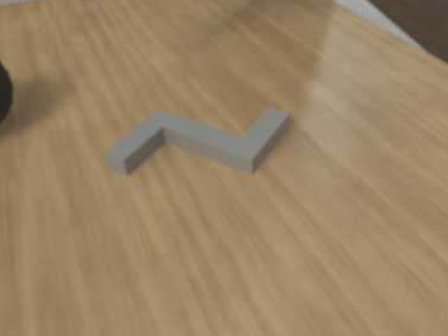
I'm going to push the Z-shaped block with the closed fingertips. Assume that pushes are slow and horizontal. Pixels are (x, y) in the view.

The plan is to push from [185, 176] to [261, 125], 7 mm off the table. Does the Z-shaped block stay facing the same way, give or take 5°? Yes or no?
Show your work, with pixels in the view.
In the view, it goes mostly right.
The center of mass is at [203, 139].
The push's line passes below the center of mass.
Pushing right, below the center of mass, turns it counterclockwise.
Answer: No
